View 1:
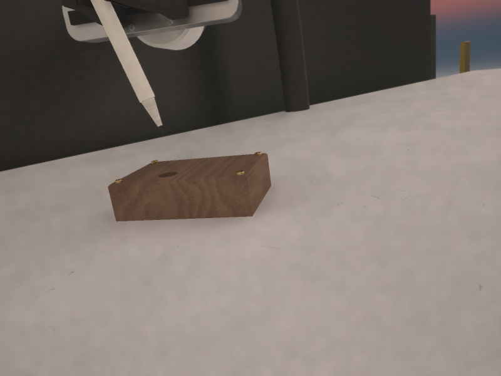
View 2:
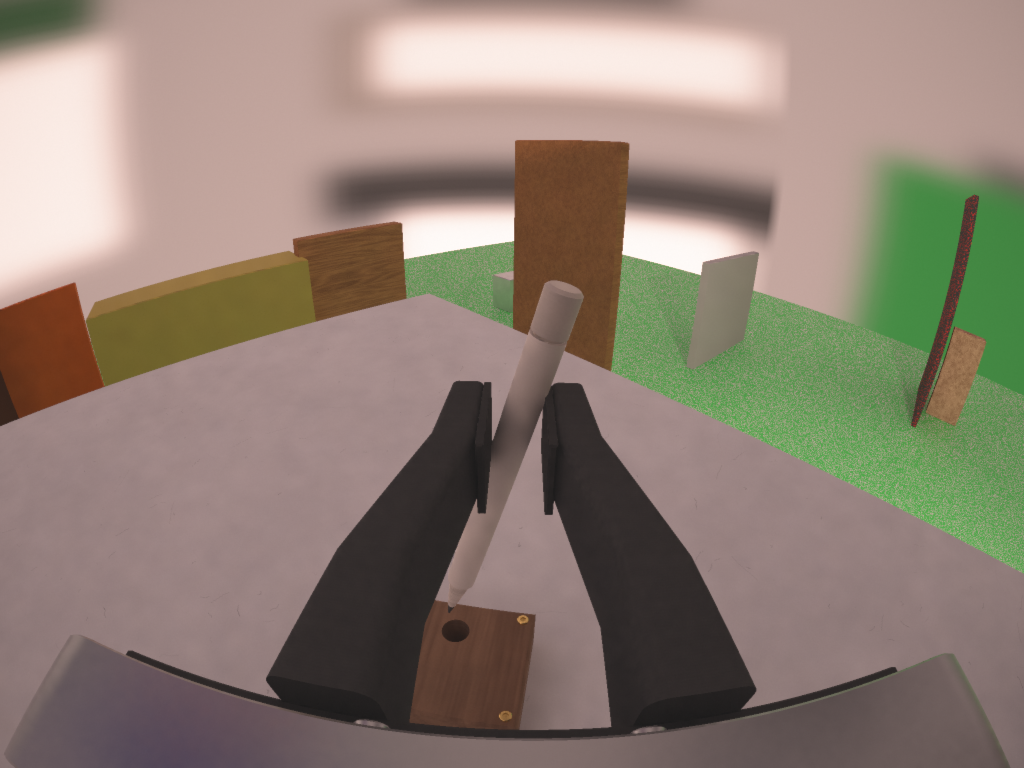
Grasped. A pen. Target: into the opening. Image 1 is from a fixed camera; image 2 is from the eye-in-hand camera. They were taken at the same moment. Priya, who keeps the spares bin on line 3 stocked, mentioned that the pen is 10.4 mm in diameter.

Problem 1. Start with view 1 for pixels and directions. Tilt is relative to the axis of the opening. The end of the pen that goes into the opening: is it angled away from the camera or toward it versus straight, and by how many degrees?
Toward the camera, 6°
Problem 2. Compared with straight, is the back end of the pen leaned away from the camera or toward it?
Away from the camera
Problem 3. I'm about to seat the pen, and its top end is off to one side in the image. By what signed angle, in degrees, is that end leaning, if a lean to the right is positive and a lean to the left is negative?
-15°
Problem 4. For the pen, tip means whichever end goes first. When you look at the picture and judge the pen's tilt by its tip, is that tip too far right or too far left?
The tip is too far right.
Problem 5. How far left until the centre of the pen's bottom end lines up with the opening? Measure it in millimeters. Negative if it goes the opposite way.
2.5
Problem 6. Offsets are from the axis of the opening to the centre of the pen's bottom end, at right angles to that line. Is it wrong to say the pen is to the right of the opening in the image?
No
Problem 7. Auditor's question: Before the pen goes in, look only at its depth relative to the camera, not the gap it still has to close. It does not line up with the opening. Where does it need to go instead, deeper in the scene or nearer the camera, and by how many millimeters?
Nearer the camera, 6.2 mm
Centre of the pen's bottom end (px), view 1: (164, 134)
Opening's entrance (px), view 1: (168, 174)
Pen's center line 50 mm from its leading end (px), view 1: (129, 60)
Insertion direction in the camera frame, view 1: [0.13, 0.95, 0.28]
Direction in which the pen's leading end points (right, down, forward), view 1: [0.39, 0.89, 0.23]
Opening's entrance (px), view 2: (455, 630)
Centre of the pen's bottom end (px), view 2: (448, 611)
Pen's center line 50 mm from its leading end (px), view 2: (477, 535)
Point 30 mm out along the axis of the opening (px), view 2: (450, 593)
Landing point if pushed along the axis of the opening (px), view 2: (453, 642)
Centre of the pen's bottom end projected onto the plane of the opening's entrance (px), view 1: (171, 171)
